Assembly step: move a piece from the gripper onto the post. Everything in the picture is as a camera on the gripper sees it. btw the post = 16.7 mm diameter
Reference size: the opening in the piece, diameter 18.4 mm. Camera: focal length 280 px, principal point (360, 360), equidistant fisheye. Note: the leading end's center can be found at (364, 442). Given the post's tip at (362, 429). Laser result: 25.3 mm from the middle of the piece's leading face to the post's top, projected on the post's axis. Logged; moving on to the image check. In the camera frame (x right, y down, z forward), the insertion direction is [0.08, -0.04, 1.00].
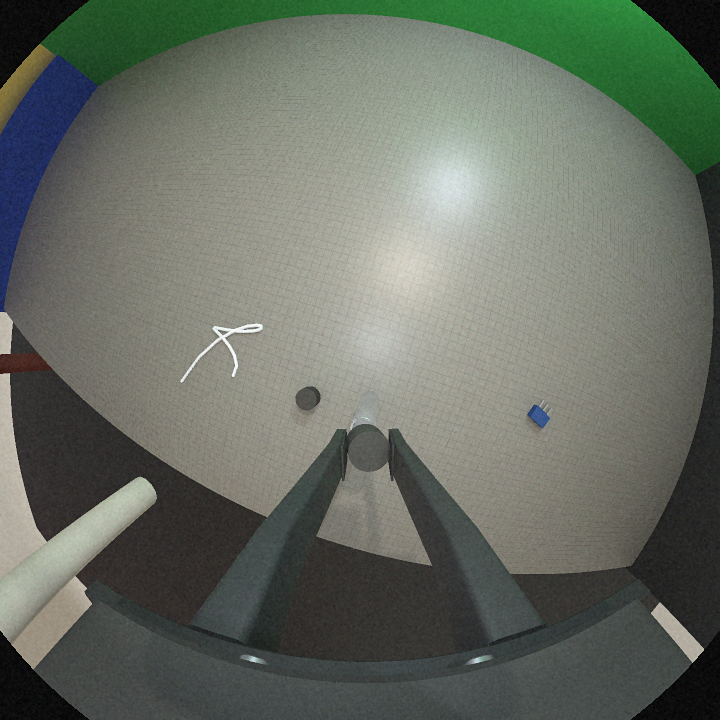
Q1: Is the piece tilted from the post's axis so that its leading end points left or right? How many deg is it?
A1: 11° left
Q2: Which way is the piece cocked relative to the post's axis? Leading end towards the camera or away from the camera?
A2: Away
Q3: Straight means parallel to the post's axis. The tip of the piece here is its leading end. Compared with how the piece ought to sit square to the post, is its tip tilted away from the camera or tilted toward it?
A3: Away from the camera
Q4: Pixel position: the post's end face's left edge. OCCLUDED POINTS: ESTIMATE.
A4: (350, 426)
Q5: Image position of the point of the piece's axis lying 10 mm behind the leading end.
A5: (367, 447)
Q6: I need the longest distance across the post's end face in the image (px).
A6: 25
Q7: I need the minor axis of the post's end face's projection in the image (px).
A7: 23
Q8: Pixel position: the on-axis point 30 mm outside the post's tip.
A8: (358, 444)
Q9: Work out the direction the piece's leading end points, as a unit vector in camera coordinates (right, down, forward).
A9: [-0.12, 0.01, 0.99]
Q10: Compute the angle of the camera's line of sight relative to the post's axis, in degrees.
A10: 17
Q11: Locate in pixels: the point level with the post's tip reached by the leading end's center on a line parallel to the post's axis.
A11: (367, 430)
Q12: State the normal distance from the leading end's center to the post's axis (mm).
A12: 3.4
